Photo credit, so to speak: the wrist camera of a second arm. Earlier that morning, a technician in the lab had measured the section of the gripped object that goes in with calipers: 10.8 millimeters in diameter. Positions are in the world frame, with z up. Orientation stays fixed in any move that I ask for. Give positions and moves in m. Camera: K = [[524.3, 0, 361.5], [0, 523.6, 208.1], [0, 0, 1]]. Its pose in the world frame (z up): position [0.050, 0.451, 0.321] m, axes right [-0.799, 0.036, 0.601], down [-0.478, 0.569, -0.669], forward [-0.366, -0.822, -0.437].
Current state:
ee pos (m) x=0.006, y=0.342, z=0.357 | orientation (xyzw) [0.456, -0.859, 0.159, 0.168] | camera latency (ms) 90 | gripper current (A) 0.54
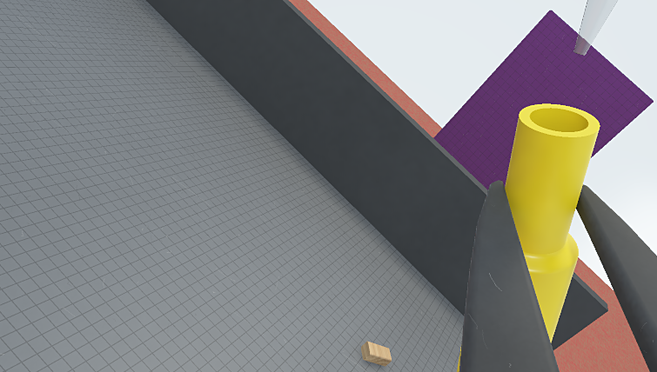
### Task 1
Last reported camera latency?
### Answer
90 ms
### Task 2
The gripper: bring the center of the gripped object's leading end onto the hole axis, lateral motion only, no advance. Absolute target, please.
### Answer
x=0.008, y=0.344, z=0.356
